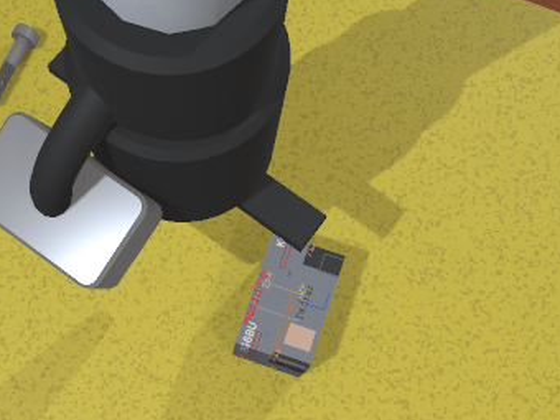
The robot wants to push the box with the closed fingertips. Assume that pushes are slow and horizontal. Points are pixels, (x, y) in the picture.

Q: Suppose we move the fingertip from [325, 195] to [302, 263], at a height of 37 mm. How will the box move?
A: It slides along with almost no turn.
